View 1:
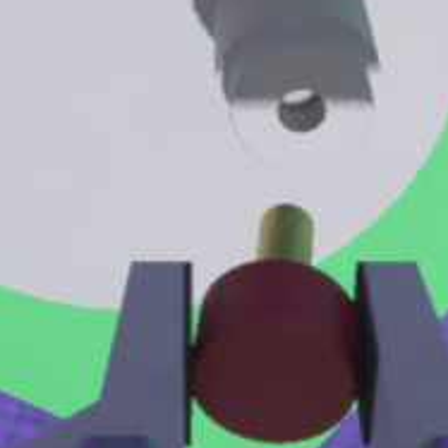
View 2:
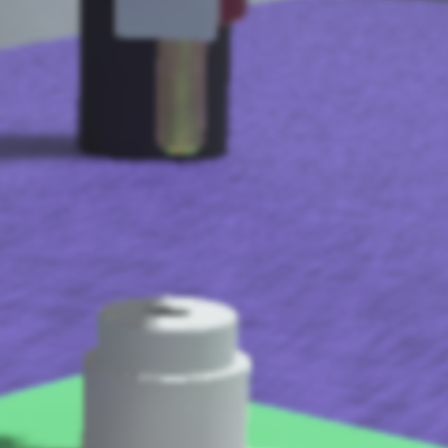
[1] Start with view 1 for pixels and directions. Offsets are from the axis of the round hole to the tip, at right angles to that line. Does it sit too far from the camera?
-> Yes.
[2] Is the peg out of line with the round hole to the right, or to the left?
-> left
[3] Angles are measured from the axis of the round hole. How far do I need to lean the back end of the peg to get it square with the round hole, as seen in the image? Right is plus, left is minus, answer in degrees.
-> 6.2°
